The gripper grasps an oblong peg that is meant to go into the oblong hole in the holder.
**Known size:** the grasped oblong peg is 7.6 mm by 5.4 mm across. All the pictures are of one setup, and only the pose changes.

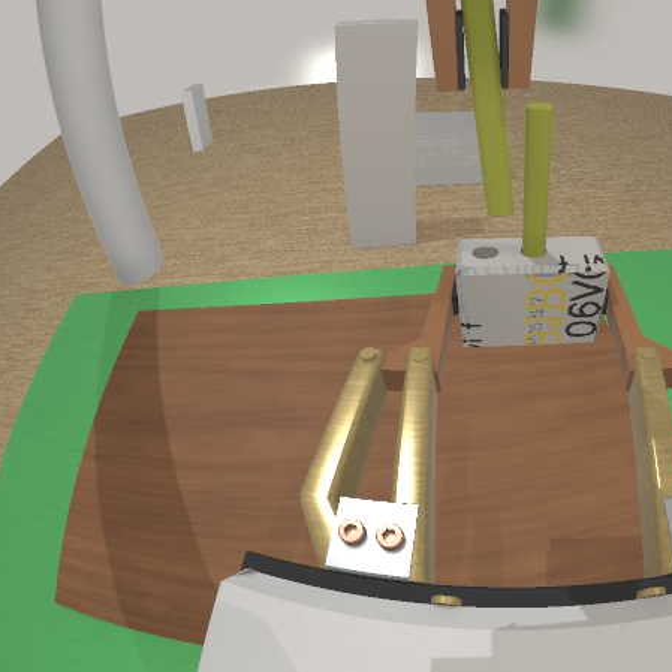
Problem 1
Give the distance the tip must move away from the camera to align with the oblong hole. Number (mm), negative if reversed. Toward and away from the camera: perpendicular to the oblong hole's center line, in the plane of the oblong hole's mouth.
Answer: 10.7
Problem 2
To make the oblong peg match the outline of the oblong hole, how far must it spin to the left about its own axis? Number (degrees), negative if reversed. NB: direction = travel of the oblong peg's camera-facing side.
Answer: -4

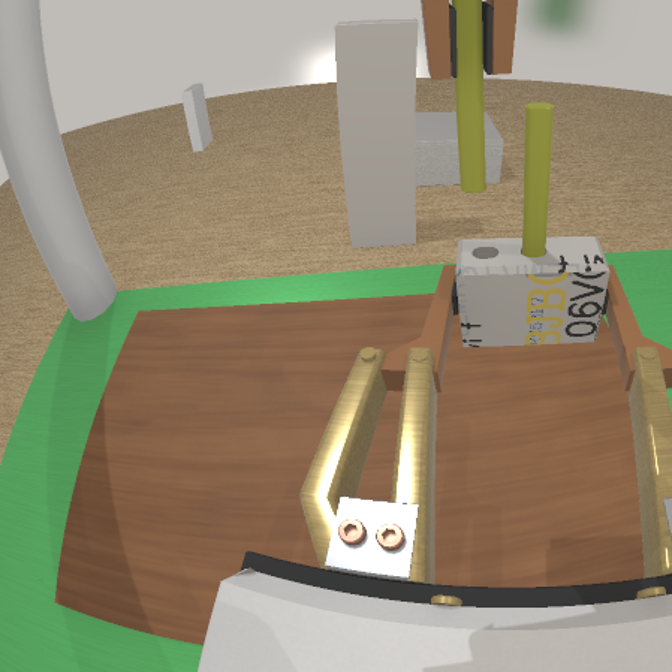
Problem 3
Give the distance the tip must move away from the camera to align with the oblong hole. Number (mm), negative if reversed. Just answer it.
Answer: -1.5
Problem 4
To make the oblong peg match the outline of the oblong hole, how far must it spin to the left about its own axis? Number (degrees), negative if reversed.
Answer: -8

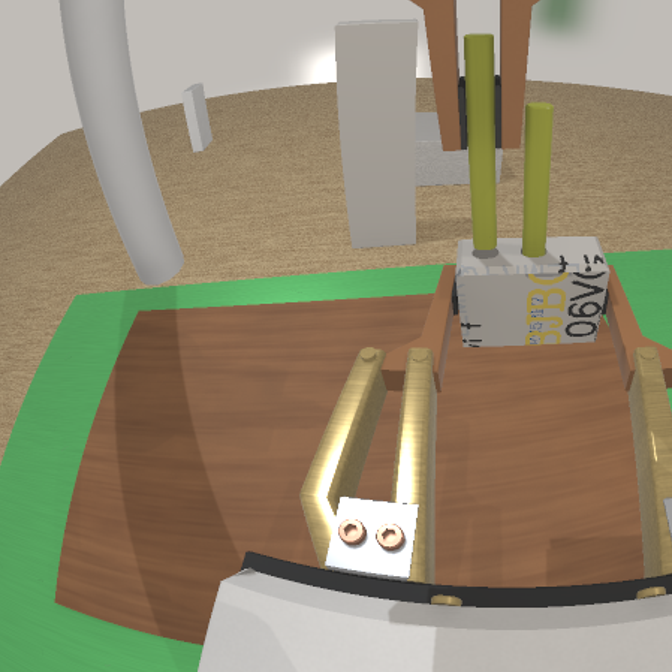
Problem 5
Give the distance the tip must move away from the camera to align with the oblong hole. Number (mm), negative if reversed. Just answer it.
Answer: 0.0
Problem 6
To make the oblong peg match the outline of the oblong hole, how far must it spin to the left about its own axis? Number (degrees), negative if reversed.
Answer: 0

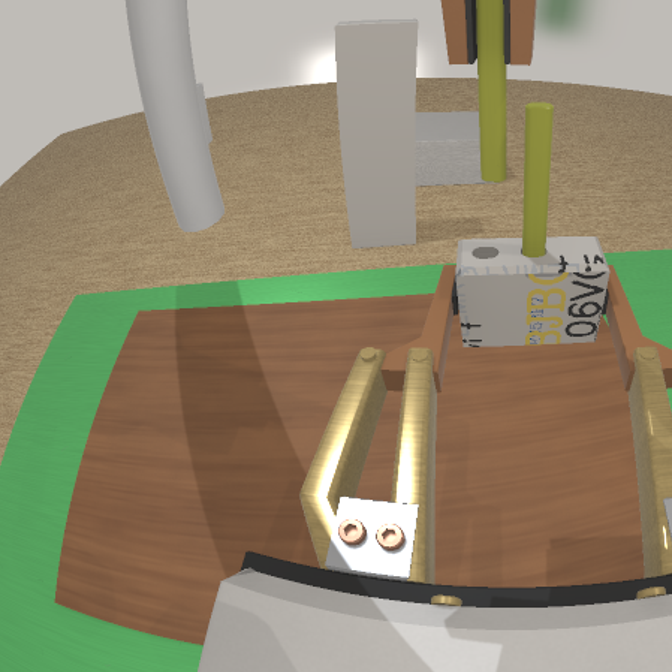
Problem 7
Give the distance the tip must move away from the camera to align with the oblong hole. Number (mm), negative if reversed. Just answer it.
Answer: -2.5
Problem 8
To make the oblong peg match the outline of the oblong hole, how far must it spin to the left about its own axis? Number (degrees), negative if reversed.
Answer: -9

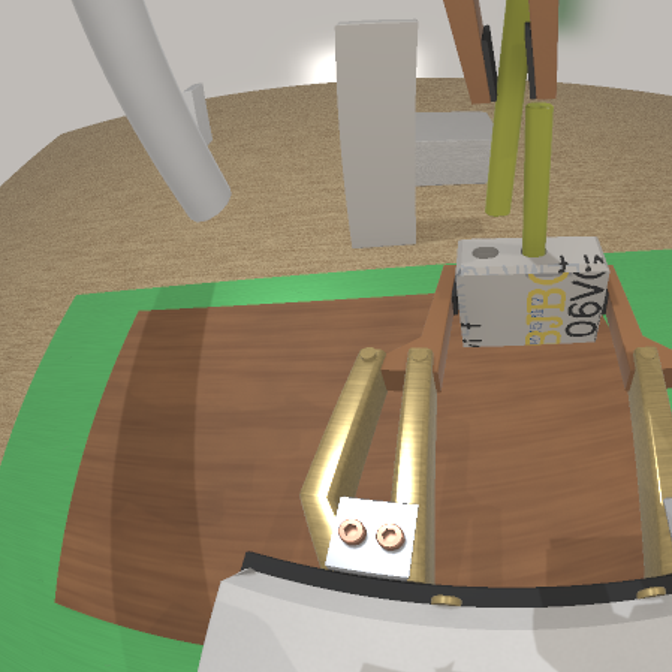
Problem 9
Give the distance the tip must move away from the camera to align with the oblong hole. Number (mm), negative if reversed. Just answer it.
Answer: 4.5
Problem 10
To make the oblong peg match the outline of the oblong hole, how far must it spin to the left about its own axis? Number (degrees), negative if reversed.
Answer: 19

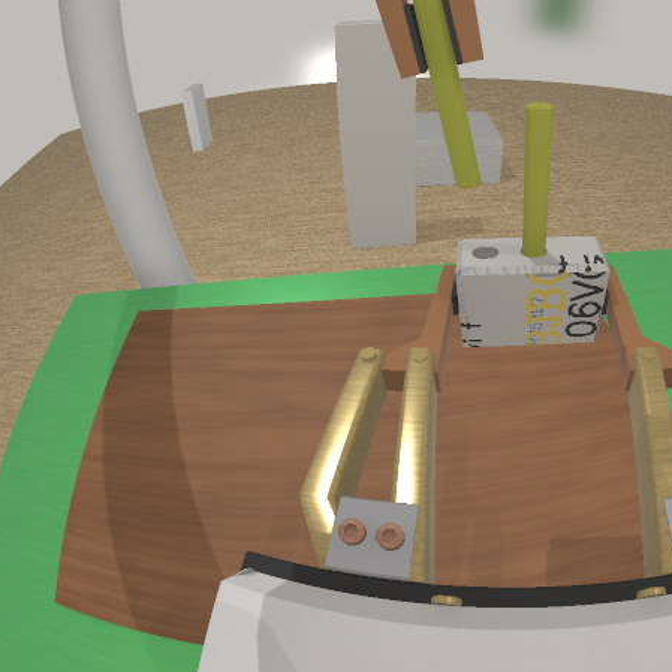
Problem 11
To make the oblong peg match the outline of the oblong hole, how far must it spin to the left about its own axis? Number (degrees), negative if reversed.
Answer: -18

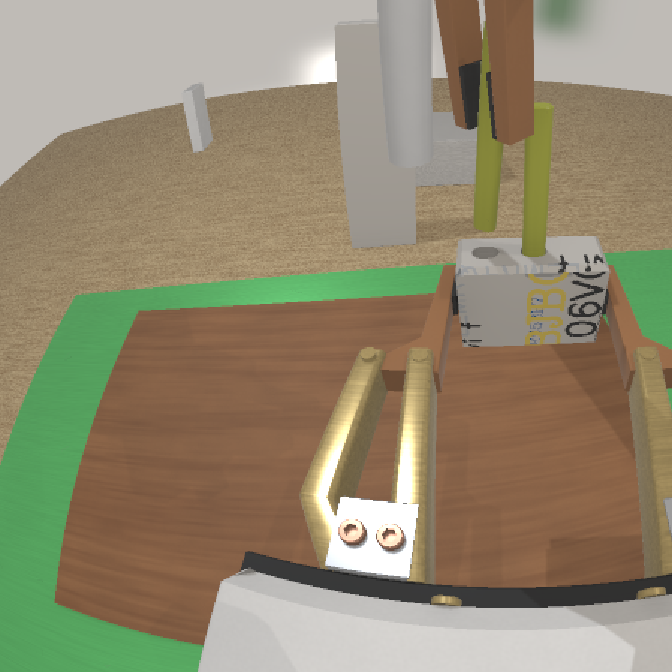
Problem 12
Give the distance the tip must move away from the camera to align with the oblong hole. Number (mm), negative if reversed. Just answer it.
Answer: -4.4
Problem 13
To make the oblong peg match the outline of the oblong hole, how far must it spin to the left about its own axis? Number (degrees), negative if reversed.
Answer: -23

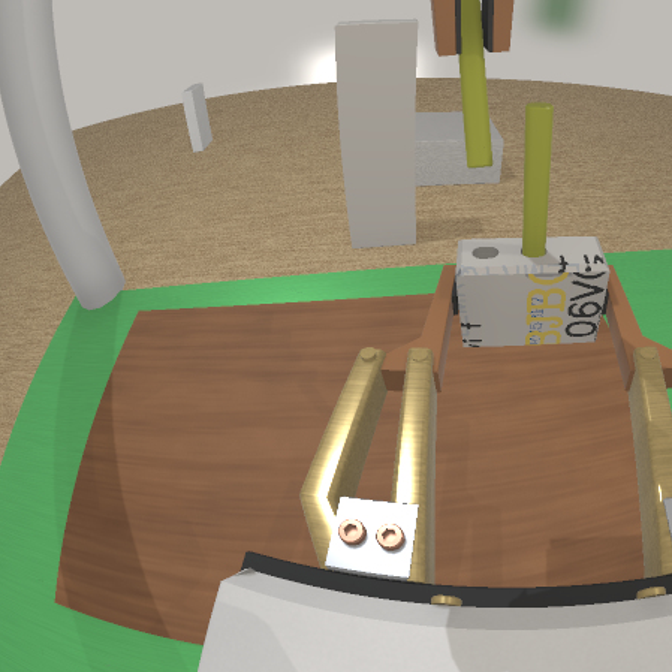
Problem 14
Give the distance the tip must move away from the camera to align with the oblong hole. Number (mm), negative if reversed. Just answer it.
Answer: -2.4
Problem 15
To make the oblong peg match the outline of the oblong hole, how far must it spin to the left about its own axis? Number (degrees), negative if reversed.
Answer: -4
